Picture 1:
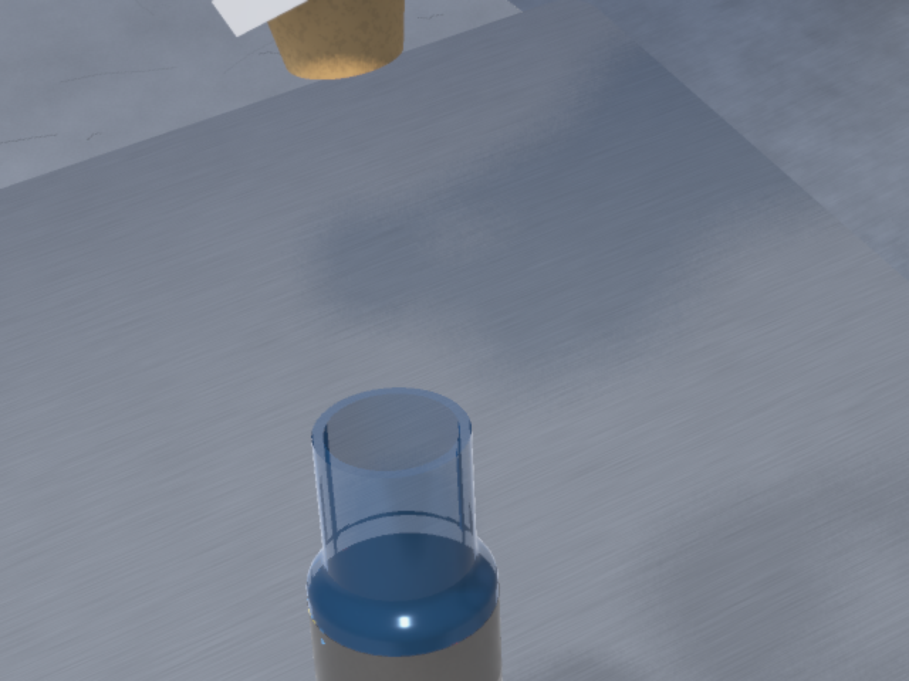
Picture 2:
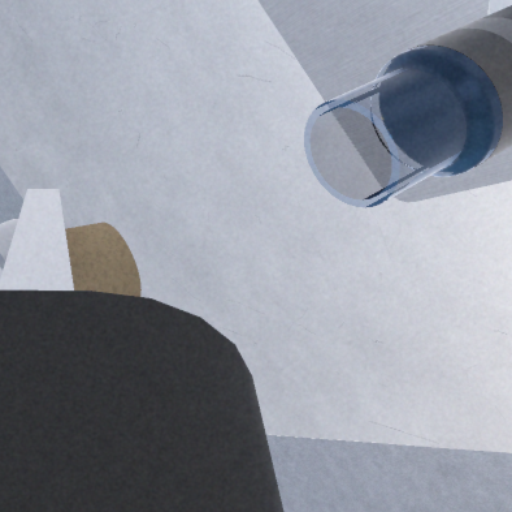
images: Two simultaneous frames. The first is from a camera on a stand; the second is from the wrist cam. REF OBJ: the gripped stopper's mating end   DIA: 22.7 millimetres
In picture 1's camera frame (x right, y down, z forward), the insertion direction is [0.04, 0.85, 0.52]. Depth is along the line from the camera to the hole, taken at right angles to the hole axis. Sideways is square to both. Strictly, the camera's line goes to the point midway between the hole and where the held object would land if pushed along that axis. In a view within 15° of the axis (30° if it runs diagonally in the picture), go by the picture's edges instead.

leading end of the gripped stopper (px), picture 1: (344, 55)
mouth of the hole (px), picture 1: (391, 431)
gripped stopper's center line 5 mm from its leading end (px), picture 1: (338, 24)
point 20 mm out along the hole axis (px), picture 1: (384, 331)
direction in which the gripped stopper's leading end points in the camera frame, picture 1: [0.14, 0.85, 0.51]
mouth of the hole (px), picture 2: (349, 154)
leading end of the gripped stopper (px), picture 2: (116, 264)
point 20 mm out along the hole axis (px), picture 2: (292, 182)
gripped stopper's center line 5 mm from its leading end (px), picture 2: (95, 273)
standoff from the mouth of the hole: 69.1 mm
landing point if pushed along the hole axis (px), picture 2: (339, 153)
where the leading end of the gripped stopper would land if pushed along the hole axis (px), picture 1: (374, 432)
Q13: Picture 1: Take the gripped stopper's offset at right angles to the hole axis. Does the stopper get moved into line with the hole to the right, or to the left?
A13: right
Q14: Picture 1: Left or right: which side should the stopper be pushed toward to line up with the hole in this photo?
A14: right
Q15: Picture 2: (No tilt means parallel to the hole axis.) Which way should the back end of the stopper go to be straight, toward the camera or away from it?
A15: Toward the camera, by 5°.
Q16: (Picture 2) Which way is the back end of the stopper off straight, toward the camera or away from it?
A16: Away from the camera, by 5°.
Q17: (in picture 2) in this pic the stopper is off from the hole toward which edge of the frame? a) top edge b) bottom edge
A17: a
